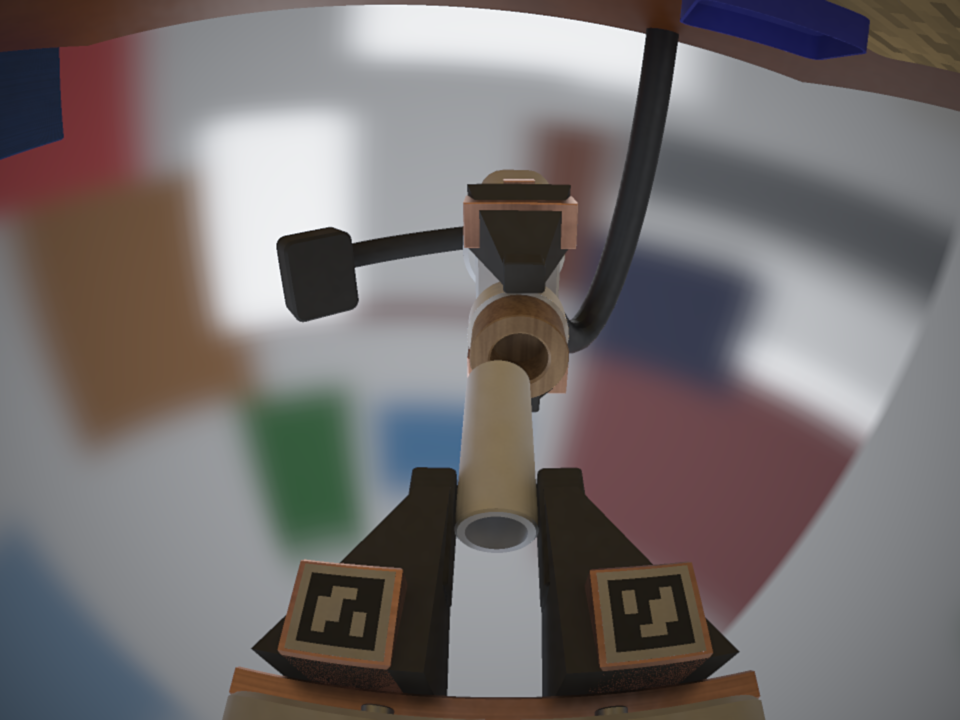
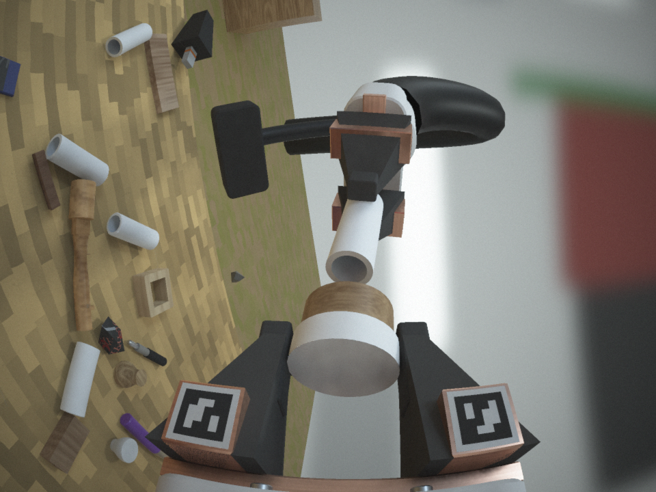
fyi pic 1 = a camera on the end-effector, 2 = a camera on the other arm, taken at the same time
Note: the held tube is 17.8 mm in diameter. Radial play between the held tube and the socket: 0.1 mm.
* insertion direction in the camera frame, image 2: [-0.11, 0.59, -0.80]
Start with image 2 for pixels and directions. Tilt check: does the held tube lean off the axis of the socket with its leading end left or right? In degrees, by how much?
left, 5°
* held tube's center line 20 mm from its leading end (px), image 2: [356, 238]
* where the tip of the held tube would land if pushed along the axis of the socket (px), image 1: [498, 356]
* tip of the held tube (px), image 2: [349, 269]
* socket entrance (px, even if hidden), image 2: [348, 312]
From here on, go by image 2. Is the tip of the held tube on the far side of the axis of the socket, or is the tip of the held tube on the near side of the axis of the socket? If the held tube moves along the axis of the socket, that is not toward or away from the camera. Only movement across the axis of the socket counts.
near side
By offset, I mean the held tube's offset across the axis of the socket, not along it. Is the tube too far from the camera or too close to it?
Too close to the camera, by 6.4 mm.
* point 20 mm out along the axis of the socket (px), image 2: [352, 274]
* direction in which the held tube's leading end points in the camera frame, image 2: [-0.21, 0.58, -0.79]
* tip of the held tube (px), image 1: [498, 385]
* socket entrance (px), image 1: [519, 360]
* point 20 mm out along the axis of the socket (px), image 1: [521, 399]
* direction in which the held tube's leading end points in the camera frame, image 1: [0.03, -0.60, 0.80]
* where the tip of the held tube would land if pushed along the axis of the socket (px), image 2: [345, 299]
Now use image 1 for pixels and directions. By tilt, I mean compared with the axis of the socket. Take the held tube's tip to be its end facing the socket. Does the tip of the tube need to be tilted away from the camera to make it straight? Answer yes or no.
yes
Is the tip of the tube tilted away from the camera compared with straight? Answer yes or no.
no
